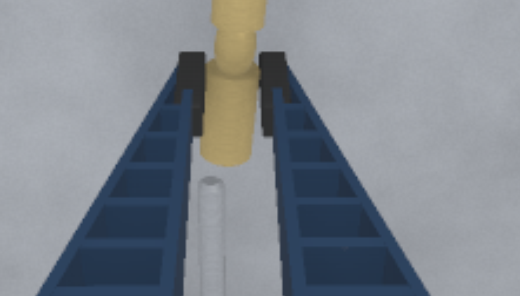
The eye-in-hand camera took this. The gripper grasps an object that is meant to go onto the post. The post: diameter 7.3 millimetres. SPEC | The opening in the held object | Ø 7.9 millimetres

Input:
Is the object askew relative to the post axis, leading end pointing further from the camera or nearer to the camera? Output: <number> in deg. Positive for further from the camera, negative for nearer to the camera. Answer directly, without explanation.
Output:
0
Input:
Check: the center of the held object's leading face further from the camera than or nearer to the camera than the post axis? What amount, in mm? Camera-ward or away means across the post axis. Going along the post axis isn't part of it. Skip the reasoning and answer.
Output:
0.1 mm further
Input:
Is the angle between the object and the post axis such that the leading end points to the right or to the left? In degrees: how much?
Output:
5° left
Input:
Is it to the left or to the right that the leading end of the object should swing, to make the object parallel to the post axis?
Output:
right
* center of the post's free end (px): (210, 180)
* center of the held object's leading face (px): (225, 152)
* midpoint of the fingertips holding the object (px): (232, 65)
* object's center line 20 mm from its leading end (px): (231, 85)
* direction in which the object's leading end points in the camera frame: [-0.08, 0.91, 0.41]
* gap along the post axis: 8.6 mm
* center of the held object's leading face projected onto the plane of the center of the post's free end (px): (225, 180)
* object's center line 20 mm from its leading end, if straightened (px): (224, 84)
